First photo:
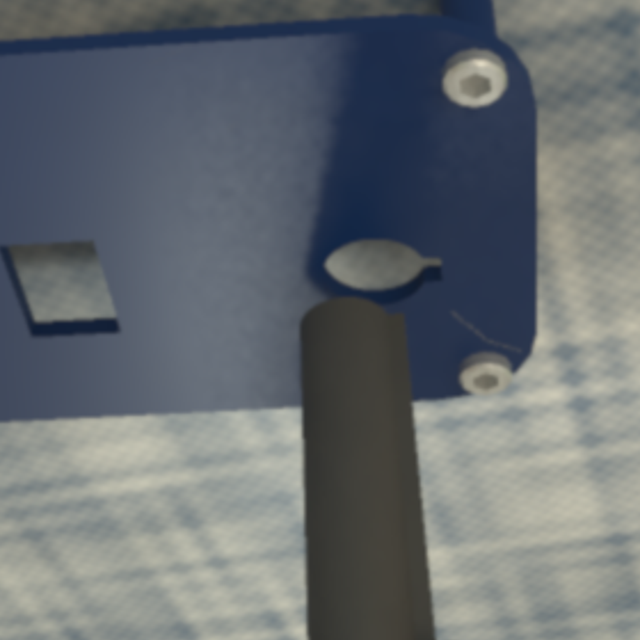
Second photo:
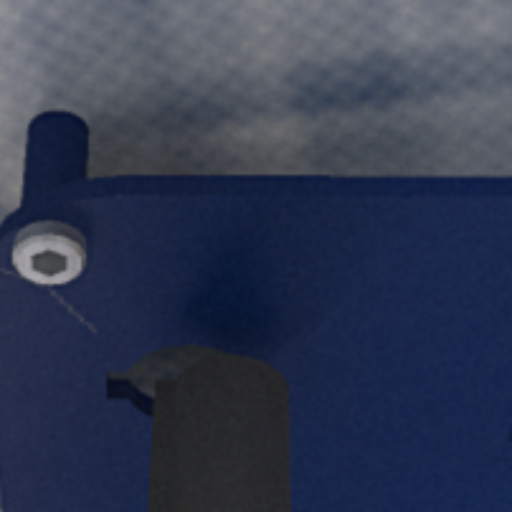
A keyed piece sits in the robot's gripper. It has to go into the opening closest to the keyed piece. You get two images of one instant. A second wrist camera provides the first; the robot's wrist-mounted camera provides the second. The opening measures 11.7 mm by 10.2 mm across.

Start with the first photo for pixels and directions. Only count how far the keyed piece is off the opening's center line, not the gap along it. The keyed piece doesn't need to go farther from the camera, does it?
No, it doesn't.
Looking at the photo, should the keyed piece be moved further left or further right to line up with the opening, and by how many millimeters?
Further right, 3.0 mm
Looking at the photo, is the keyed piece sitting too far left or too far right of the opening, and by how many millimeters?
Too far left, 3.0 mm
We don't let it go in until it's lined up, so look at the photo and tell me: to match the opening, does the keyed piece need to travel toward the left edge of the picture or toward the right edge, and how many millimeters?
Toward the right edge, 3.0 mm
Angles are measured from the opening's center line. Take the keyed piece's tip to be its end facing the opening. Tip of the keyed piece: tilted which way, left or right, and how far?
3° to the left
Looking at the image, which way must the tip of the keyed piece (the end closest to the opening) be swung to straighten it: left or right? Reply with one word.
right
